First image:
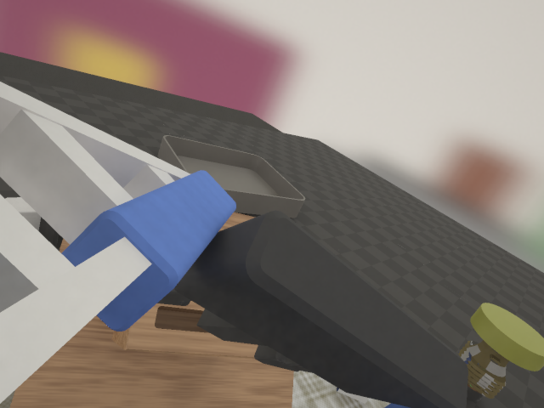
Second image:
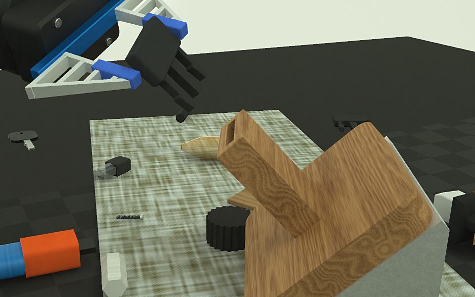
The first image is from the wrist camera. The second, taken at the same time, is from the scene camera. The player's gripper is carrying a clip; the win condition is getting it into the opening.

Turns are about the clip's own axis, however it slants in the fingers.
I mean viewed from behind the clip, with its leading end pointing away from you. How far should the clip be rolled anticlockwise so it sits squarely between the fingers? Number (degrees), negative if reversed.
-16
